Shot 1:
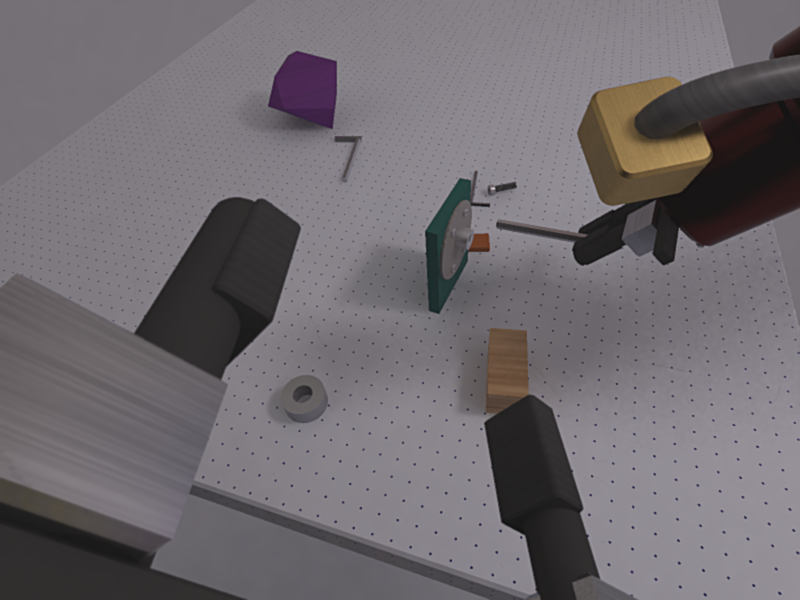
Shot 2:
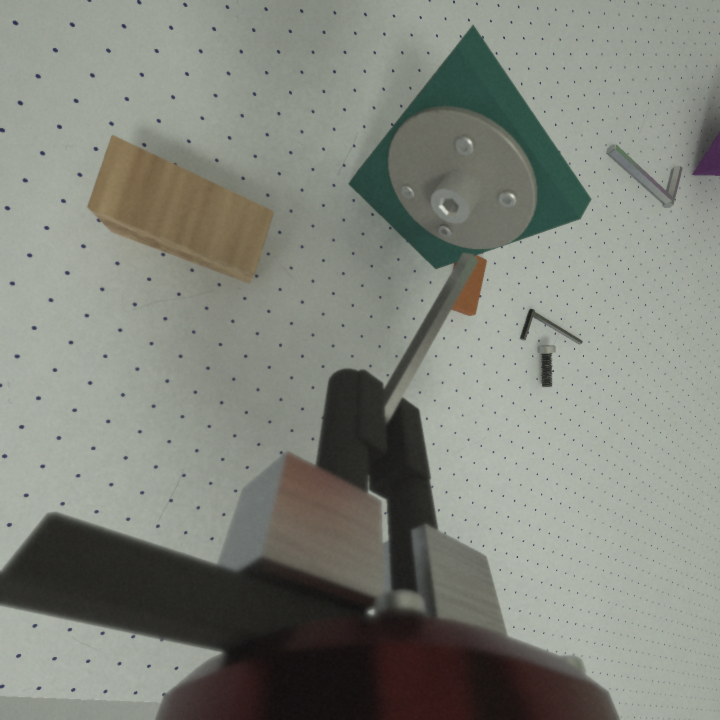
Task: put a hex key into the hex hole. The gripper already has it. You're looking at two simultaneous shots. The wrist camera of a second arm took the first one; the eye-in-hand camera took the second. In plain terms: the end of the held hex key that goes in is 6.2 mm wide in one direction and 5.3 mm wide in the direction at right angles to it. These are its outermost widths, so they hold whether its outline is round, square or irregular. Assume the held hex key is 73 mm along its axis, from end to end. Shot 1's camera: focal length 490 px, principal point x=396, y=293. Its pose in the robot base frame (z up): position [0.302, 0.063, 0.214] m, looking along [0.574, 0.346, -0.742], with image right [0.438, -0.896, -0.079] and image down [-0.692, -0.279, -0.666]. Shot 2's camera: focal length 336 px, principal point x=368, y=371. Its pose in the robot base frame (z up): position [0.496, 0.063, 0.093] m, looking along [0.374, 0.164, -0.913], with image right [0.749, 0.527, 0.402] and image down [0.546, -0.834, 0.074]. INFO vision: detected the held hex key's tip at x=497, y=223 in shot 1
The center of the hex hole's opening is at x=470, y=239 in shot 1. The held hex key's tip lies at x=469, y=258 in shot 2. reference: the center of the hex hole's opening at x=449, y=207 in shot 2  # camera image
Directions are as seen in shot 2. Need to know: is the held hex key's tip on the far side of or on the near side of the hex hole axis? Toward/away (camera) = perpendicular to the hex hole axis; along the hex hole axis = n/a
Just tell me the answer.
near side

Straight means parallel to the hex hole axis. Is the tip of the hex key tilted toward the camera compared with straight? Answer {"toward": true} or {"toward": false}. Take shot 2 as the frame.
{"toward": false}

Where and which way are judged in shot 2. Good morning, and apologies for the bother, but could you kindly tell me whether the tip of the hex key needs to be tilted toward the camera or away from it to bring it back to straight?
Toward

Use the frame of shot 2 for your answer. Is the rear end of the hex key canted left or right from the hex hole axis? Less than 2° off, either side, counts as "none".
none

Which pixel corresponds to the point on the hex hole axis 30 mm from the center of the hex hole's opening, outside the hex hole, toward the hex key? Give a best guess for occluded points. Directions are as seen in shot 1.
x=516, y=251

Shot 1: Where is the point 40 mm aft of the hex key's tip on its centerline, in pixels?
x=561, y=235

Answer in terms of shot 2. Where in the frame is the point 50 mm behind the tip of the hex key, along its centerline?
x=391, y=395

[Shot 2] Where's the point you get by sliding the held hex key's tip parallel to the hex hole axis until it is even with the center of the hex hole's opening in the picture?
x=489, y=226

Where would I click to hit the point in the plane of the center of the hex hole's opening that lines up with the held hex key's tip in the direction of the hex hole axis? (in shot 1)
x=477, y=219

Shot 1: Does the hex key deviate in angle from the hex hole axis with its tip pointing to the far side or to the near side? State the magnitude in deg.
far side, 4°

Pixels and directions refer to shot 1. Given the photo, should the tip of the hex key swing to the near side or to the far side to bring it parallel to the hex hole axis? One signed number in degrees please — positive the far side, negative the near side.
-4

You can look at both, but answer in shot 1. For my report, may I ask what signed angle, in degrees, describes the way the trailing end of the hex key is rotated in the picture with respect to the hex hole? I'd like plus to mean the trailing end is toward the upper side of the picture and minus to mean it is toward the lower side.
+3°
